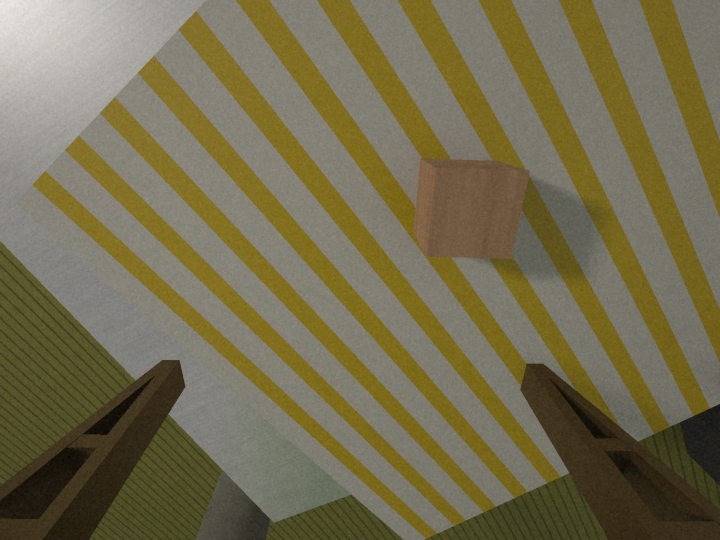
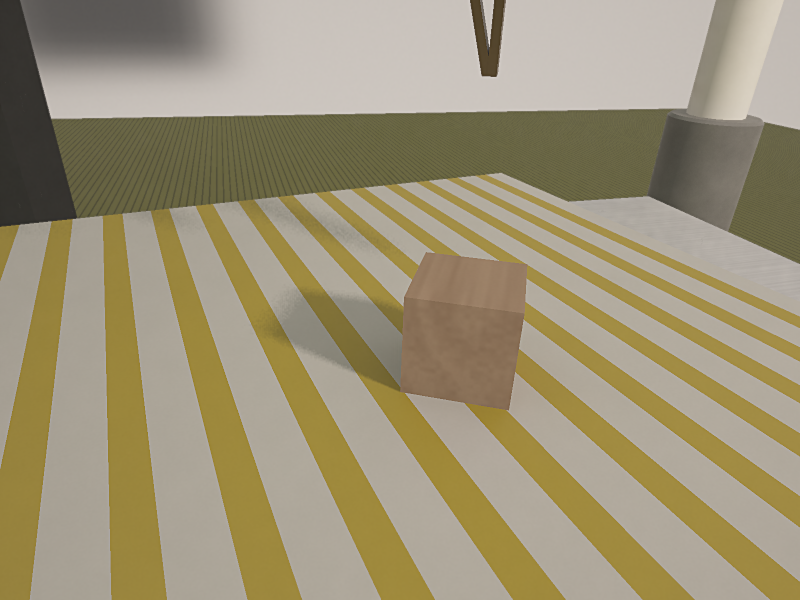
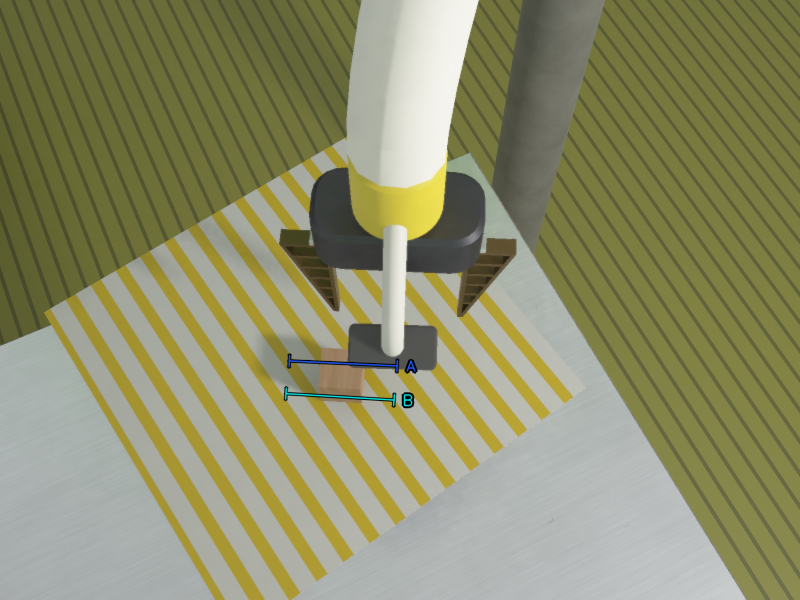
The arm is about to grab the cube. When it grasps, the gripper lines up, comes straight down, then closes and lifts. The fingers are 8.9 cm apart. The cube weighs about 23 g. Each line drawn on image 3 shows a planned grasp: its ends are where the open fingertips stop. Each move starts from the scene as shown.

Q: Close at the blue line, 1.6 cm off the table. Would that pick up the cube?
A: Yes

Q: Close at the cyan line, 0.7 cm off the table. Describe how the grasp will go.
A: It's held firmly, and lifts cleanly.
